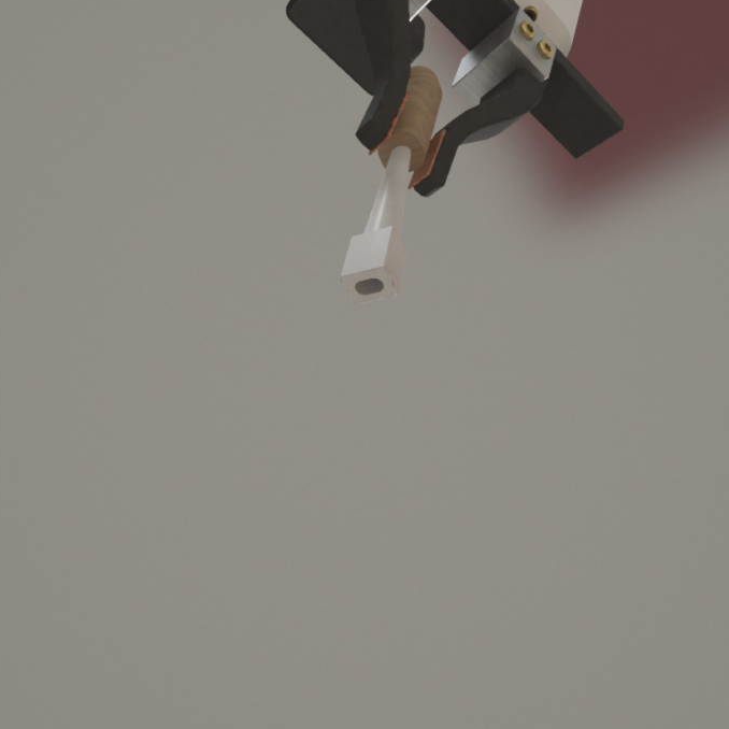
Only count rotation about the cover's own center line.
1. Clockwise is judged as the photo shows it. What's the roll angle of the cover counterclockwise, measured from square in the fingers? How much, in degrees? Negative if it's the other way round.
-26
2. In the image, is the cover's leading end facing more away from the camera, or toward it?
toward
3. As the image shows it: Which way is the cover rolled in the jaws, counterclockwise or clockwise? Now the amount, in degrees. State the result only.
26 degrees clockwise
